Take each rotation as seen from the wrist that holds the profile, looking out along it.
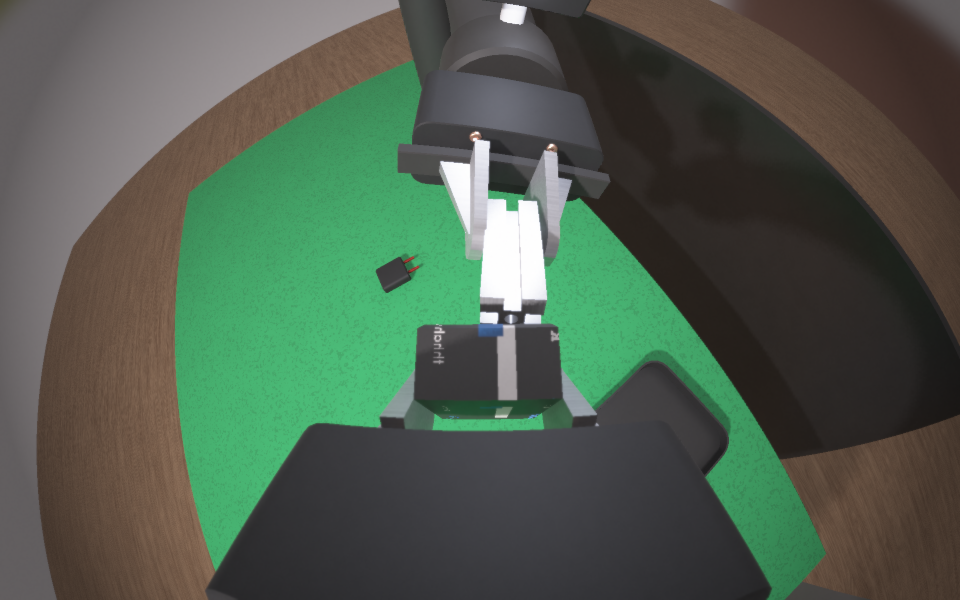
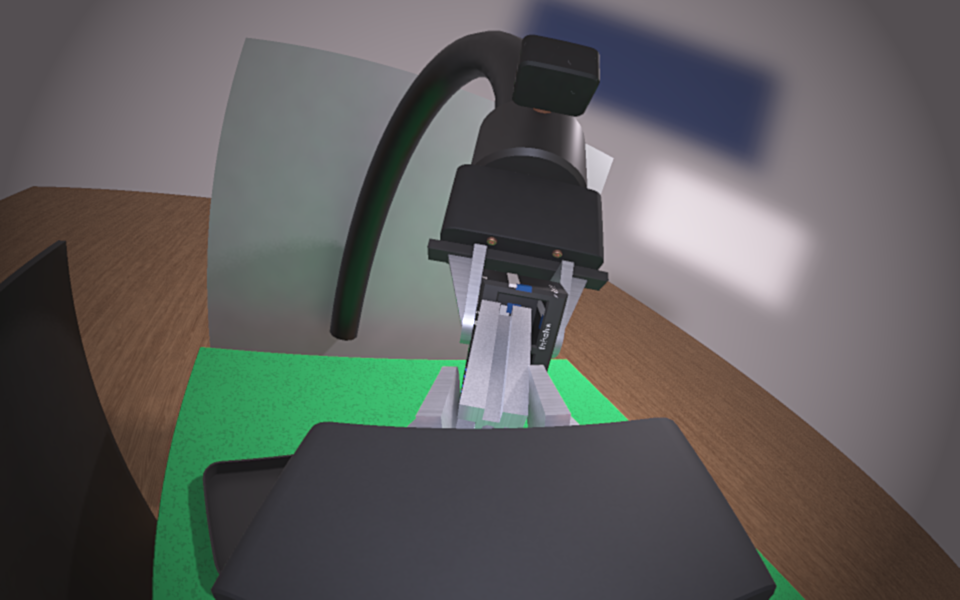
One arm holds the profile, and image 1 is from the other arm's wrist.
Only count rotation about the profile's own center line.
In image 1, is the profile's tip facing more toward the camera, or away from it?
toward

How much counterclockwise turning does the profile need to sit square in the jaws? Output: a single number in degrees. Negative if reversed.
9
